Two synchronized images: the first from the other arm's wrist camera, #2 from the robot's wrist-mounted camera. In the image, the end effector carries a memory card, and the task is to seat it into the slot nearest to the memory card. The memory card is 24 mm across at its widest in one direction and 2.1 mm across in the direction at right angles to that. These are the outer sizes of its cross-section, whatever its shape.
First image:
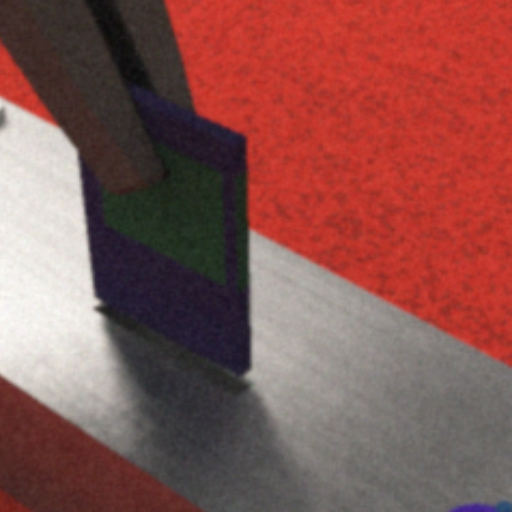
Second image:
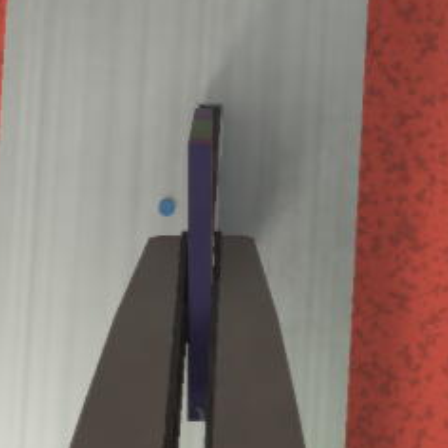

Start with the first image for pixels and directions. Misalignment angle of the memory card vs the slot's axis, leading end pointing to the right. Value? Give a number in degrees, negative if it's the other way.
1
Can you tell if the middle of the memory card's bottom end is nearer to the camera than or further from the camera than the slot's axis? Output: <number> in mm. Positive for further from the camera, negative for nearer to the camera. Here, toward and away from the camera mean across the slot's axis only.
-0.1
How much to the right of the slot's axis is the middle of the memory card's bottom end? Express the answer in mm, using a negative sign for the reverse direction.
0.1
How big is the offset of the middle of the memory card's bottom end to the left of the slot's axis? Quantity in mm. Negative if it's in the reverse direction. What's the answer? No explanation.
-0.1
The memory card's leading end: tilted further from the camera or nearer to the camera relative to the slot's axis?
further
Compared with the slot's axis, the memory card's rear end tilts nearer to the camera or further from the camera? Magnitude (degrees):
nearer, 2°
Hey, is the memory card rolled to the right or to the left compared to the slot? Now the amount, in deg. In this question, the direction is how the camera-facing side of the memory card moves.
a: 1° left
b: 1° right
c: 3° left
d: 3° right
d
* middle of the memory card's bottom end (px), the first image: x=170, y=333
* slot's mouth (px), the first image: x=170, y=344
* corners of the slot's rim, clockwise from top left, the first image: x=95, y=308, x=110, y=299, x=250, y=383, x=235, y=393
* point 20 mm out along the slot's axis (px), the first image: x=164, y=204
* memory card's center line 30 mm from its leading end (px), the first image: x=155, y=116
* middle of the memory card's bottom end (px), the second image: x=203, y=211
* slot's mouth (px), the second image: x=204, y=209
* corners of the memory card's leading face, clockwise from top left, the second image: x=195, y=108, x=213, y=107, x=212, y=315, x=194, y=315
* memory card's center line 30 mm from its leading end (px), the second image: x=199, y=277
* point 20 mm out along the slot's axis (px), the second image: x=194, y=250
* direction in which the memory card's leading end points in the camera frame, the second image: [-0.04, 0.04, 1.00]
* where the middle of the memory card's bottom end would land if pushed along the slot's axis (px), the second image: x=204, y=208
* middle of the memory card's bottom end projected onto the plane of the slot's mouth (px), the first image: x=171, y=345
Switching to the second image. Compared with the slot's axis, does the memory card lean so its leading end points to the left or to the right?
left
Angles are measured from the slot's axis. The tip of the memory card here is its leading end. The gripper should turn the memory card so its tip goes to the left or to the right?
So the tip goes to the right.
